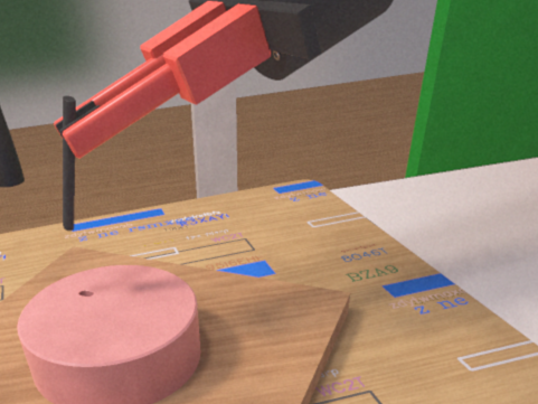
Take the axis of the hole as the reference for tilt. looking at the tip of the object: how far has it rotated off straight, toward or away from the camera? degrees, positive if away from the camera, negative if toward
+5°

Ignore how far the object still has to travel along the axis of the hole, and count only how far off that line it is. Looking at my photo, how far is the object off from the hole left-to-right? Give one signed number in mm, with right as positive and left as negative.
-2 mm

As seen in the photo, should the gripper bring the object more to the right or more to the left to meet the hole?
It should bring it more to the right.

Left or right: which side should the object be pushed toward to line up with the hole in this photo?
right

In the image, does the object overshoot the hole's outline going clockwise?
Yes.

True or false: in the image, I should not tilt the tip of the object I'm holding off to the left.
True
